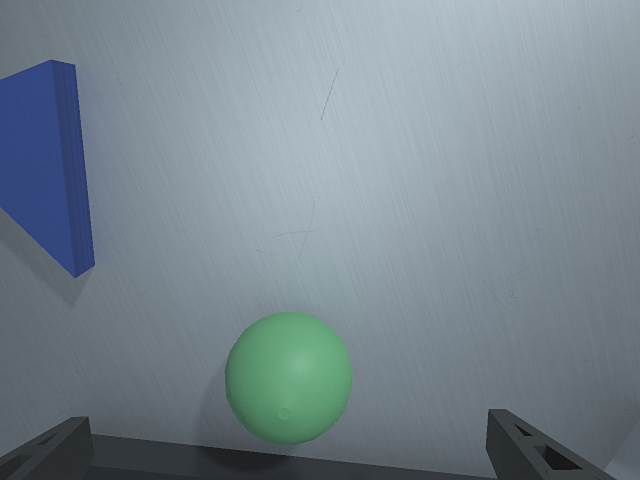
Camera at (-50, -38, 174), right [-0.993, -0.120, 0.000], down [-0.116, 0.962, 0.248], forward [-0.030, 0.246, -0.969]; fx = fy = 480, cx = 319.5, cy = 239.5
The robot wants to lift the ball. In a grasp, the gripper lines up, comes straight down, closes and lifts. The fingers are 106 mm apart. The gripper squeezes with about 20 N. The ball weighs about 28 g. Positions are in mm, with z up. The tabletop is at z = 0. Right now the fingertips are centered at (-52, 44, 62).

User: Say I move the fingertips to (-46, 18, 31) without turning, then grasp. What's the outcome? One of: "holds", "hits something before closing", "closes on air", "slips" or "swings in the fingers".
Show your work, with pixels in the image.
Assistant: Open fingertips: (117, 299) and (451, 293)
Their height above the table: 31 mm
Way in: clear.
Between the pads: nothing. They close 7 mm to the side of it.
Answer: closes on air

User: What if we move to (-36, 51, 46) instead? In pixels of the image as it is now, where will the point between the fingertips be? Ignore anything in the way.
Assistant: (239, 413)

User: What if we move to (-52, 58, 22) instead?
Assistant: (292, 393)

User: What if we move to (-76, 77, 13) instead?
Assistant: (350, 432)

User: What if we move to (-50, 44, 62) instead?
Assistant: (281, 431)

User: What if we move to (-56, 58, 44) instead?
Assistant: (302, 434)

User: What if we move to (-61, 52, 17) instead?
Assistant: (318, 373)
